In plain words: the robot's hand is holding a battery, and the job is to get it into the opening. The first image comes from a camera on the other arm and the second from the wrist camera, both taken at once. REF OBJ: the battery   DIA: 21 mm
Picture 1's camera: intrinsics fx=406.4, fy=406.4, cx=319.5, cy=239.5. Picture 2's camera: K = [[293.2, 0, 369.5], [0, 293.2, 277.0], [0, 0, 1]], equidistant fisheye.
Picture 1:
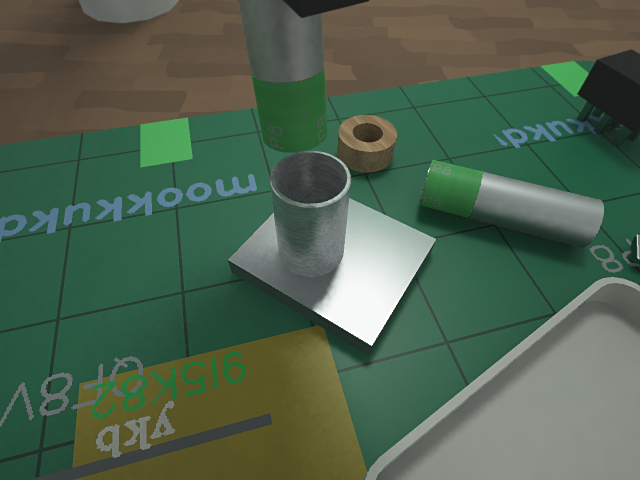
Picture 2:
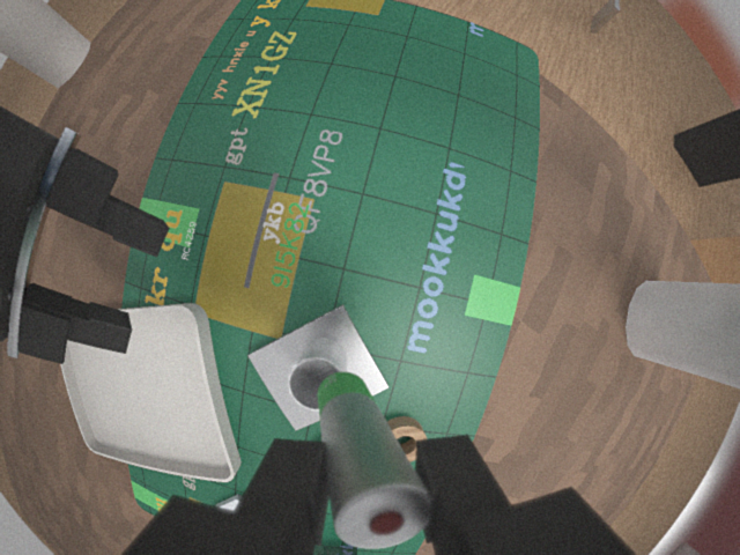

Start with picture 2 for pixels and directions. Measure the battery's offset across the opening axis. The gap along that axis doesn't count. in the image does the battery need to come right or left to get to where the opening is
left
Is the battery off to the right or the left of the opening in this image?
The right
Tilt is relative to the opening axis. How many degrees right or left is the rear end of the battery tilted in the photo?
8° right.
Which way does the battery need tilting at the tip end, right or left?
Right
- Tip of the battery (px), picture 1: x=295, y=135
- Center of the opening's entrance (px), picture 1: x=310, y=176
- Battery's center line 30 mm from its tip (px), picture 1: x=284, y=37
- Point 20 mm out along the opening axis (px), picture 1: x=310, y=124
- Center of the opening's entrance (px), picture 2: x=316, y=385
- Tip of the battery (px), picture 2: x=343, y=394
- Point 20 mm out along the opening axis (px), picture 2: x=310, y=405
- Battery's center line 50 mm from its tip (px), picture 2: x=366, y=468
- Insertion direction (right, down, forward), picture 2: [-0.06, -0.02, 1.00]
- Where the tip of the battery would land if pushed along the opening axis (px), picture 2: x=343, y=387
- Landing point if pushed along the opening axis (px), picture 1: x=296, y=154
